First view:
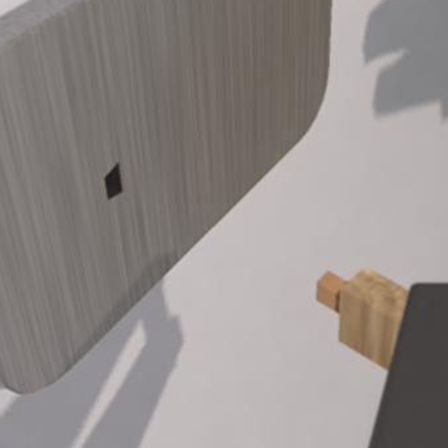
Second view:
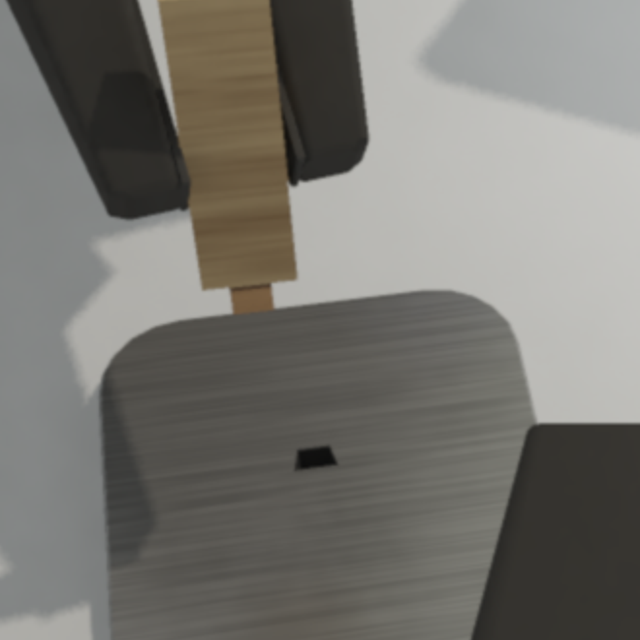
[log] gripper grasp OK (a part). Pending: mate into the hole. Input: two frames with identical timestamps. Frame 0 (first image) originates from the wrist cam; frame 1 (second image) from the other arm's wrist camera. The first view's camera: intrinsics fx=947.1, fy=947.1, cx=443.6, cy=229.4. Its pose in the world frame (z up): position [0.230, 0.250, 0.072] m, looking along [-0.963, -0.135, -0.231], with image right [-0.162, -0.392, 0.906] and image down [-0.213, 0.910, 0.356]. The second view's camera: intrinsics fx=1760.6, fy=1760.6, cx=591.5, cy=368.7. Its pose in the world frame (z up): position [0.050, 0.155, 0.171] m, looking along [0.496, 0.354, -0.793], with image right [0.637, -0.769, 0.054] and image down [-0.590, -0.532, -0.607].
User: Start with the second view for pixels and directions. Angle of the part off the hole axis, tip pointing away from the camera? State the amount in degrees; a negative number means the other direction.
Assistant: -9
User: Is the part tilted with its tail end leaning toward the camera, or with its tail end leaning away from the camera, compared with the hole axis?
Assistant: away
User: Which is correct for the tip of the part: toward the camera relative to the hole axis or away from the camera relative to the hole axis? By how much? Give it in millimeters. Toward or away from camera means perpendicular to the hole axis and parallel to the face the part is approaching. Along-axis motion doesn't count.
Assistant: toward, 1.2 mm
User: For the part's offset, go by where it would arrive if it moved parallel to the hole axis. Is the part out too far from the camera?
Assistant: No
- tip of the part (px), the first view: (321, 286)
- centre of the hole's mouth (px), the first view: (113, 183)
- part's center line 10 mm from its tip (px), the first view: (387, 324)
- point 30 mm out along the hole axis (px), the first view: (321, 269)
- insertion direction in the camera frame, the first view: [-0.91, -0.36, 0.23]
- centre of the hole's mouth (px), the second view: (314, 457)
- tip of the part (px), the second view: (253, 305)
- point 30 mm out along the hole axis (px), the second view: (293, 288)
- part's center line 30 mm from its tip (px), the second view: (220, 49)
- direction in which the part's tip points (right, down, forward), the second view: [-0.04, 0.73, 0.68]
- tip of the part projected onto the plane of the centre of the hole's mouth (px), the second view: (278, 471)
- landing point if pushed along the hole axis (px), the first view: (123, 202)
